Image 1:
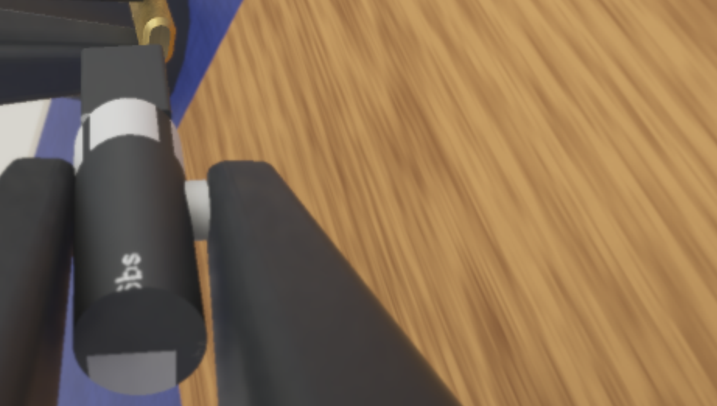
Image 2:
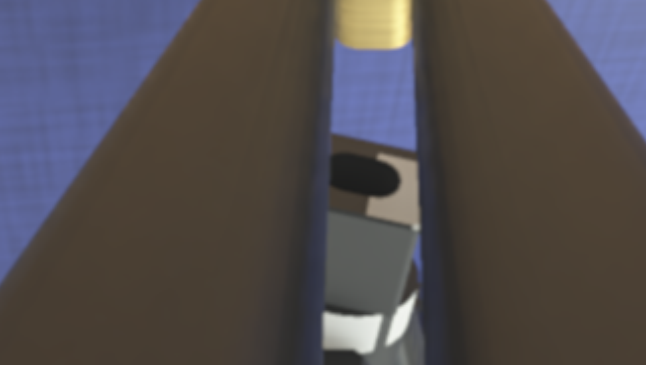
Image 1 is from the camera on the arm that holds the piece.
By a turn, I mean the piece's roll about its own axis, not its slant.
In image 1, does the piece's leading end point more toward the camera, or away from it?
Away

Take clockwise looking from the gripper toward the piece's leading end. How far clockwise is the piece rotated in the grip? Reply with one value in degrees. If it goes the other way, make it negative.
-2

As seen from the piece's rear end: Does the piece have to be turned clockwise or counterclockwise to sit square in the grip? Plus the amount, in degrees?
2° clockwise
